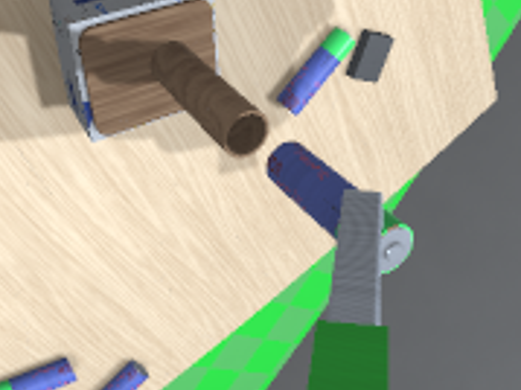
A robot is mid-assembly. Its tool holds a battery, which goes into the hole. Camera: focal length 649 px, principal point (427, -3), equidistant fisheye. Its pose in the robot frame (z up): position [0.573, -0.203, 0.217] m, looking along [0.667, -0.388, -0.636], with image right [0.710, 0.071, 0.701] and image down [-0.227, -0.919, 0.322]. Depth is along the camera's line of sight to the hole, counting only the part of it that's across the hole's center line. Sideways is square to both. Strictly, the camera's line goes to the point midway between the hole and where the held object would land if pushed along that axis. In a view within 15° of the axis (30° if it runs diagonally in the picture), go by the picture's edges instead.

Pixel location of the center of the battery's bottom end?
(286, 162)
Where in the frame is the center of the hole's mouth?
(246, 134)
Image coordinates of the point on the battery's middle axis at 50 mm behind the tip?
(392, 250)
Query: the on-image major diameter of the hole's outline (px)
46 px
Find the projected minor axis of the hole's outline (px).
34 px
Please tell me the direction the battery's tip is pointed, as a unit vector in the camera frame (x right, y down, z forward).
[-0.66, -0.26, 0.70]
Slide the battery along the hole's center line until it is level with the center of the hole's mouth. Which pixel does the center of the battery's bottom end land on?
(246, 126)
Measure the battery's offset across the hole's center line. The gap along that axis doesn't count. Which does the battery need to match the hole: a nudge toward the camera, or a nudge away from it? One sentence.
It needs a nudge away from the camera.
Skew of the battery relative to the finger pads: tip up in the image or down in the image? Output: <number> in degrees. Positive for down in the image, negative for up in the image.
0.5
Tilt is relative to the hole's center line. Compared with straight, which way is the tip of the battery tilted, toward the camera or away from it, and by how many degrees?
Away from the camera, 5.8°
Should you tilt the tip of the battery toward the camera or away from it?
toward
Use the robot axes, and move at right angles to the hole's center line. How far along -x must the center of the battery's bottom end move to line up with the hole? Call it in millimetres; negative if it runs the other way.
0.2
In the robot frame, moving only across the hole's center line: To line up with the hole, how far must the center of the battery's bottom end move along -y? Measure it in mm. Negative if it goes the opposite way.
3.1
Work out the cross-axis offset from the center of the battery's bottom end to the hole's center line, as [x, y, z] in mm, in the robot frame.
[-0.2, -3.1, 0.0]
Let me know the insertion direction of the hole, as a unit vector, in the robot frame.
[0.00, 0.00, -1.00]
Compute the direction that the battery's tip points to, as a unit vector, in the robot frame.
[0.05, -0.08, -0.99]
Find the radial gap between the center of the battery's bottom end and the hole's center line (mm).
3.1 mm
